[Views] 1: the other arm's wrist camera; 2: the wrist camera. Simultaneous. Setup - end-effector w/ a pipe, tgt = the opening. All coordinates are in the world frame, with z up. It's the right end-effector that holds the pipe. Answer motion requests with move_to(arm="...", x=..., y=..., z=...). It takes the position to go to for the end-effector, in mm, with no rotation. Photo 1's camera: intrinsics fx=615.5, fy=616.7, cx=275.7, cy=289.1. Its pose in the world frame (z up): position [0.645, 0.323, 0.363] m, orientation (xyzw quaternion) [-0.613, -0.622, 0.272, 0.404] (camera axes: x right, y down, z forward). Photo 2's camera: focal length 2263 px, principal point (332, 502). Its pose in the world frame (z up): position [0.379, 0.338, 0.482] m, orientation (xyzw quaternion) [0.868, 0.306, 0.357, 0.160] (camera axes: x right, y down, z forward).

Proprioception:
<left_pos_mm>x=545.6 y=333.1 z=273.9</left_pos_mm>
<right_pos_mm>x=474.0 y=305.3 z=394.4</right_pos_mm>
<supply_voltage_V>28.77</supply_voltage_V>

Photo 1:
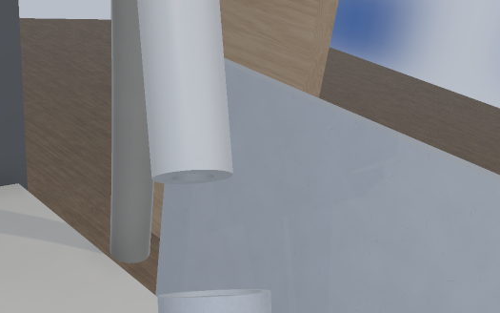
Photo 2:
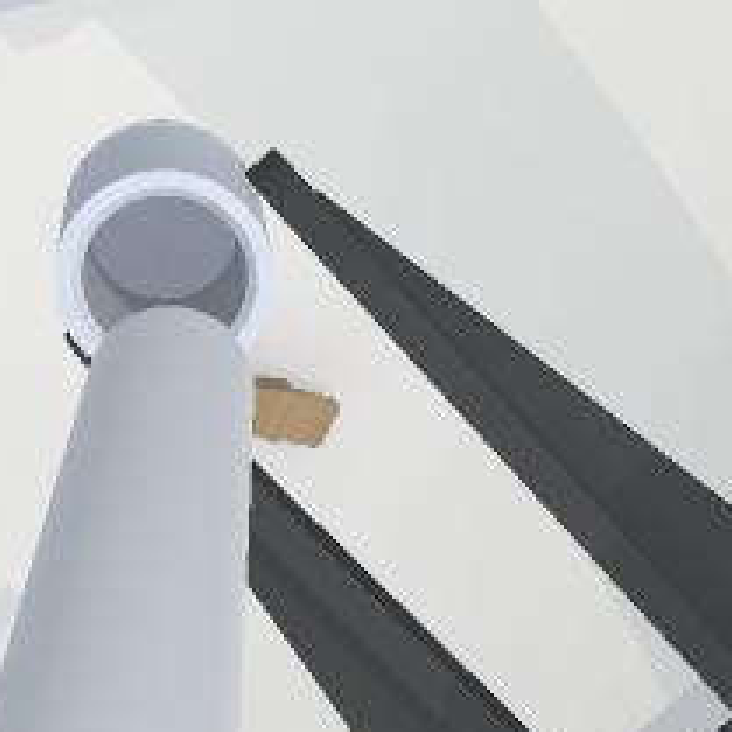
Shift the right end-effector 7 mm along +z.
move_to(arm="right", x=474.0, y=305.3, z=401.4)

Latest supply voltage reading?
28.77 V
